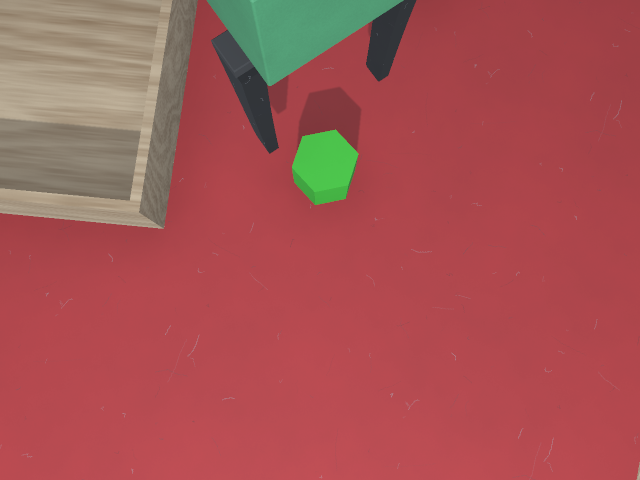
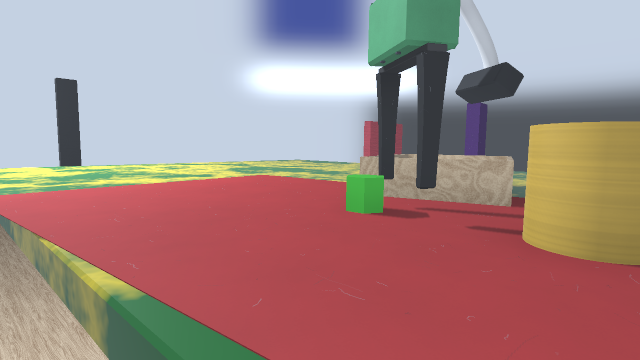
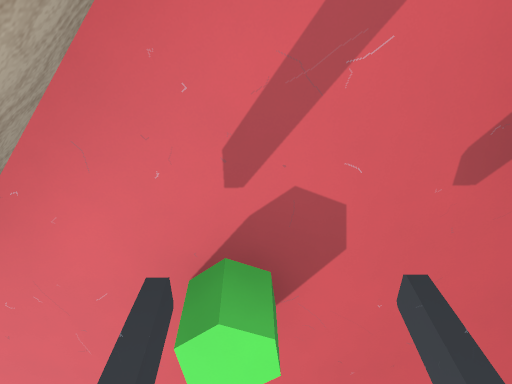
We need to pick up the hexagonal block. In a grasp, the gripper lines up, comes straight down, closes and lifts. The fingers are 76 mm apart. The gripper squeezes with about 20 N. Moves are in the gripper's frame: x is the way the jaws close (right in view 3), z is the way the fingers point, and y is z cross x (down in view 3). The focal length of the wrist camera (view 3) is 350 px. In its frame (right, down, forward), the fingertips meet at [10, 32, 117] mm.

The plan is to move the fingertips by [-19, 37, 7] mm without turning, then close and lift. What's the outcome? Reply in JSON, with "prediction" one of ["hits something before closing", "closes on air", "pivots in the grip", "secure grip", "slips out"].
{"prediction": "secure grip"}
